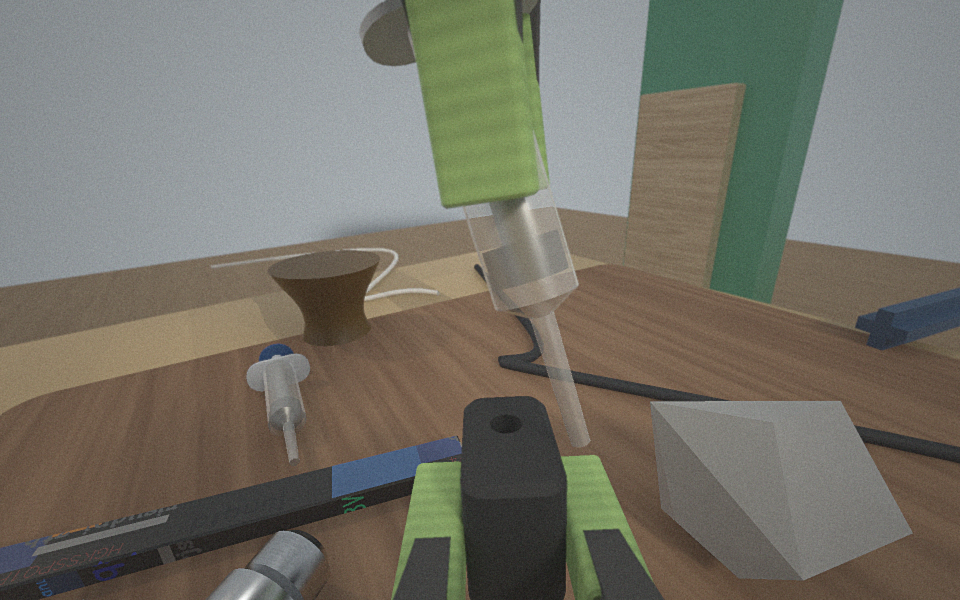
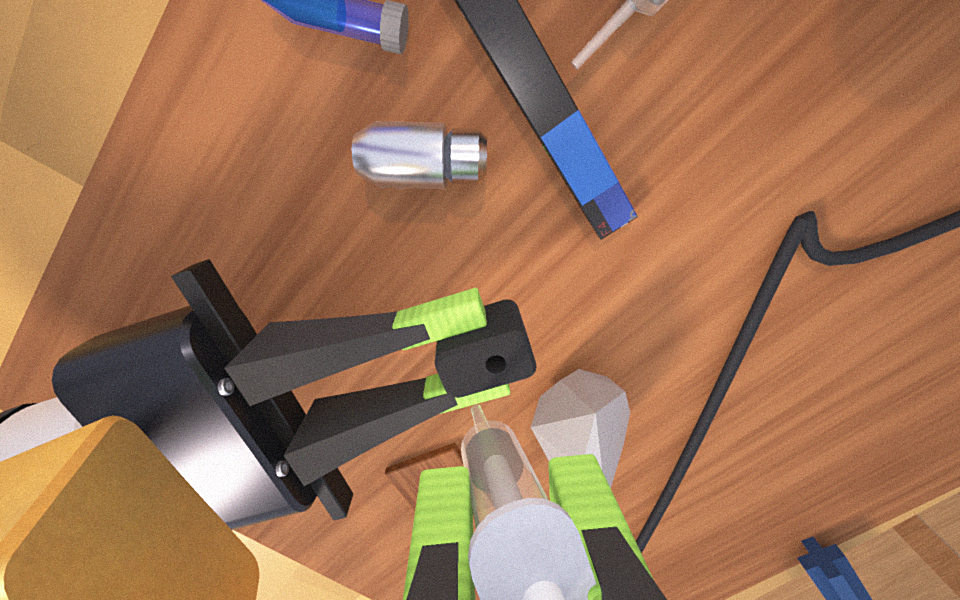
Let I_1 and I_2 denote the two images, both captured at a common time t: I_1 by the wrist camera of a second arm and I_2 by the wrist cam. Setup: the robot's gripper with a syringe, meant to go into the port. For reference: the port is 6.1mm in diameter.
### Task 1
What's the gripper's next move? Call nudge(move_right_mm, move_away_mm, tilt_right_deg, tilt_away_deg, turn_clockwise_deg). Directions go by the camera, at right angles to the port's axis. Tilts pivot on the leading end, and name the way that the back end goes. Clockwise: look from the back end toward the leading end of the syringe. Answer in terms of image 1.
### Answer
nudge(-12.9, 8.0, 16, -8, 0)
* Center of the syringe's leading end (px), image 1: (580, 442)
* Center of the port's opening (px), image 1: (505, 423)
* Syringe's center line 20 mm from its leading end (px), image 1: (545, 326)
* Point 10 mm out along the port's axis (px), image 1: (504, 375)
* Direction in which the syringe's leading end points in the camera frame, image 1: [0.30, 0.95, 0.10]
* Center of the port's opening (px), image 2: (495, 364)
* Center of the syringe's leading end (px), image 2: (476, 409)
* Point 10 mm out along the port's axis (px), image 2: (499, 384)
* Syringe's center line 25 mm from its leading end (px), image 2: (489, 447)
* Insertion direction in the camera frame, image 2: [-0.05, -0.39, 0.92]
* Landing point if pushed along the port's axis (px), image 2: (475, 404)
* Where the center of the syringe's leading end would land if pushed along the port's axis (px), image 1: (580, 454)
